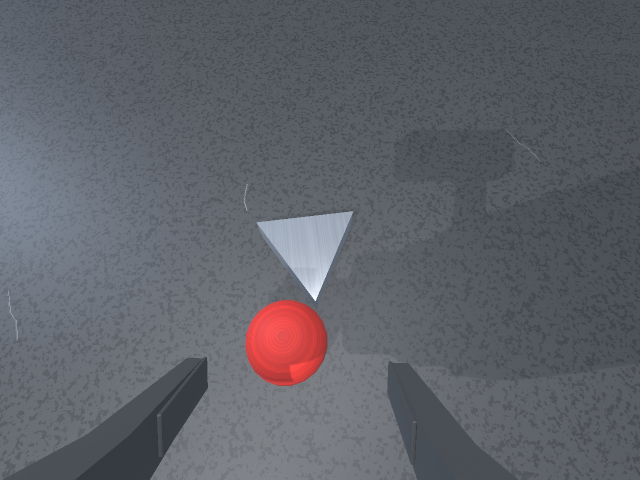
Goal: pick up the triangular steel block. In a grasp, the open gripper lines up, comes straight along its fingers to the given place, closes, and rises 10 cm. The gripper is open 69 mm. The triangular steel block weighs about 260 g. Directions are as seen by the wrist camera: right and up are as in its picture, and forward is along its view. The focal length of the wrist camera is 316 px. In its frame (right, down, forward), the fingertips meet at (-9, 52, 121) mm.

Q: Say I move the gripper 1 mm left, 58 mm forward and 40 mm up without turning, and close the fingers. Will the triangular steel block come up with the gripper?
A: No
